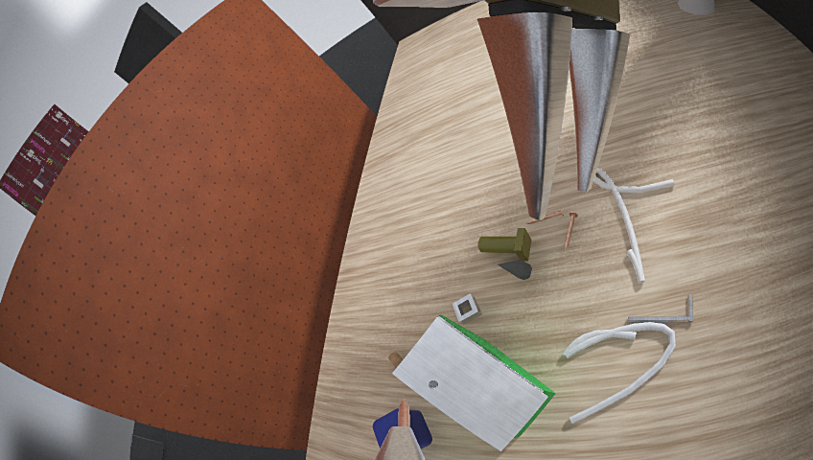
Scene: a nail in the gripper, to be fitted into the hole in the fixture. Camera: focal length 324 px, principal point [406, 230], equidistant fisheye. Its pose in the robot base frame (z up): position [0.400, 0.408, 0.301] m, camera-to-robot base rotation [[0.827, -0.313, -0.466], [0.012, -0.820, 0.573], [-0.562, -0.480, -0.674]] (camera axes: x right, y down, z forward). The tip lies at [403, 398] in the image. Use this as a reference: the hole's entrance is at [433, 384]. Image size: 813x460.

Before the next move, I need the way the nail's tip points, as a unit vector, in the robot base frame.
[-0.43, 0.67, -0.60]

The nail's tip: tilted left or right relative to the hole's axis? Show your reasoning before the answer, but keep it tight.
Tip at [403, 398]
10 mm back along its center line: [404, 412]
If it were straight, that would be at [399, 405]
The difference has a component of 4.5 px right
At about 2.45 px/mm, that's 4.5 / 2.45 = 1.8 mm
Its rear end leans asin(1.8 / 10) = 10° that way, so its tip points left
Final answer: Left

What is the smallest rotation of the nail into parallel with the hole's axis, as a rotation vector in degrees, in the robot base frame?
[-20, -9, 5]

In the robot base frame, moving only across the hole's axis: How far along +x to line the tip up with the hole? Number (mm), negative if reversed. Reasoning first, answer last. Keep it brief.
Move right ≈ 4.7 mm, along [0.91, -0.06, -0.41]
Move toward the bottom of the picture ≈ 13.9 mm, along [-0.20, -0.93, -0.32]
x: 4.7 × 0.91 + 13.9 × -0.2 = 1.5 mm
Final answer: 1.5

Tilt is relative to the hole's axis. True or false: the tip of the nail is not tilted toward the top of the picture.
False

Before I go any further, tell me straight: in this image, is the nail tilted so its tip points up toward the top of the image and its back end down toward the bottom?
Yes

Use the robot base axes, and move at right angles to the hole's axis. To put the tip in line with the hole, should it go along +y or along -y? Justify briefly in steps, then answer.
Move right ≈ 4.7 mm, along [0.91, -0.06, -0.41]
Move toward the bottom of the picture ≈ 13.9 mm, along [-0.20, -0.93, -0.32]
y: 4.7 × -0.06 + 13.9 × -0.93 = -13.2 mm
Final answer: -y

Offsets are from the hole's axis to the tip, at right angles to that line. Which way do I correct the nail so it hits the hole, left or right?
right

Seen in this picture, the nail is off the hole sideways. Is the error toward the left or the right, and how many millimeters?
Toward the left, 4.7 mm

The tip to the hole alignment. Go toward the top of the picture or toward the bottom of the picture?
Down
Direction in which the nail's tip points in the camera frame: [-0.01, -0.12, 0.99]
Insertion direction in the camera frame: [0.18, 0.22, 0.96]

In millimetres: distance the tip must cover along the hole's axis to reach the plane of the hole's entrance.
Hard to tell at this size: about 72 to 96 mm. A closer look would settle it.
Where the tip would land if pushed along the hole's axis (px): [426, 364]
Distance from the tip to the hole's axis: 14.7 mm
